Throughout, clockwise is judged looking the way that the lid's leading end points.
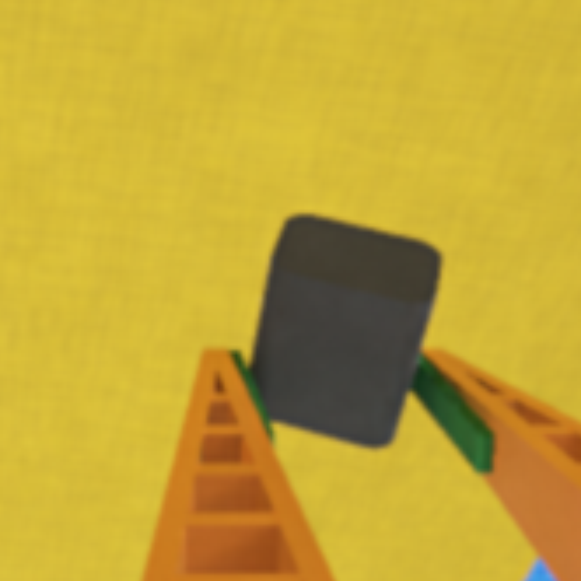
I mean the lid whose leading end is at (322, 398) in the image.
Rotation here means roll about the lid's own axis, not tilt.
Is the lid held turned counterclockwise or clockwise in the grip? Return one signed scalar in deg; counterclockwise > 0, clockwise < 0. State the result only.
-18.9
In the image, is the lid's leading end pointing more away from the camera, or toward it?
Away
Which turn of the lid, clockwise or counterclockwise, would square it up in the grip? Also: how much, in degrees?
18.9 degrees counterclockwise
